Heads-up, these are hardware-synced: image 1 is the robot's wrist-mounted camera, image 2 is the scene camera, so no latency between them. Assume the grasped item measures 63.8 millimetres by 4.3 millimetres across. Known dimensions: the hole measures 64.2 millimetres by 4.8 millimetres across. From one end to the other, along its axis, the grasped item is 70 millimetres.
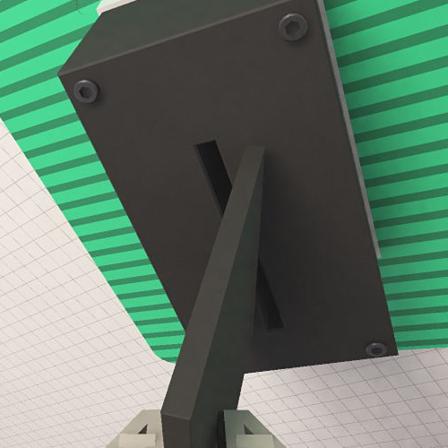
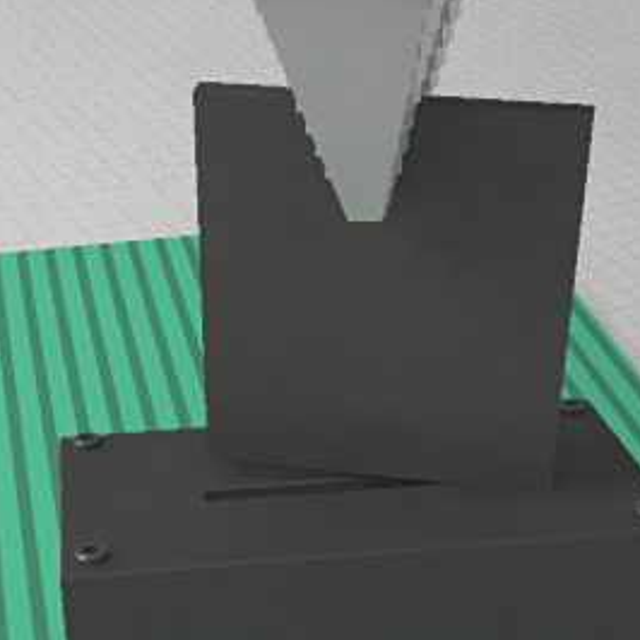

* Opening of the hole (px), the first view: [244, 246]
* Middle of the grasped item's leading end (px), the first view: [250, 249]
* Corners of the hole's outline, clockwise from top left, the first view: [196, 146], [215, 141], [284, 328], [268, 330]
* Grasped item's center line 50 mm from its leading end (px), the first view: [208, 417]
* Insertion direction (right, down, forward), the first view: [0.15, -0.58, 0.80]
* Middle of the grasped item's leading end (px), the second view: [377, 469]
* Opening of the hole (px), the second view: [378, 481]
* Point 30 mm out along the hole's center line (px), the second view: [380, 327]
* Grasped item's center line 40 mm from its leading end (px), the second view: [384, 272]
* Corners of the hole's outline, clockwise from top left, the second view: [204, 488], [544, 463], [551, 474], [206, 500]
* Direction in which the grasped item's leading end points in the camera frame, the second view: [0.01, 0.81, 0.59]
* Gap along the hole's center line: 2 mm
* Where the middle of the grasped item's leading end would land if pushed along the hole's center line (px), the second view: [377, 478]
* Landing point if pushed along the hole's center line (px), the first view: [250, 245]
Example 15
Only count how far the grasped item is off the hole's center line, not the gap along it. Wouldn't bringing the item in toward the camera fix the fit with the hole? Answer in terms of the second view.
Yes
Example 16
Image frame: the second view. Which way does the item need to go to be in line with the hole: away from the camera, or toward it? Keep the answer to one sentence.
It needs to go toward the camera.
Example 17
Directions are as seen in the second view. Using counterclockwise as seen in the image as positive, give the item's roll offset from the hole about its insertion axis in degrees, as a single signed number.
-19
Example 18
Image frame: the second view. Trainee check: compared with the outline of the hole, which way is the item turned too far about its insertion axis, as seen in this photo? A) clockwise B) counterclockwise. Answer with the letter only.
A
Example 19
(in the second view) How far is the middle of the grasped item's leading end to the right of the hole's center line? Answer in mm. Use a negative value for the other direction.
0
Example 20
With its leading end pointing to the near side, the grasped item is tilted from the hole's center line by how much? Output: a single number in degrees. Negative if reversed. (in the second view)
-8
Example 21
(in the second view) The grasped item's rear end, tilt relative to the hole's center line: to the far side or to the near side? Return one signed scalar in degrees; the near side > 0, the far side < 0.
8
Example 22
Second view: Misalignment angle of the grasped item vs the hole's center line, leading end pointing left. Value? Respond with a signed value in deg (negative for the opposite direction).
1
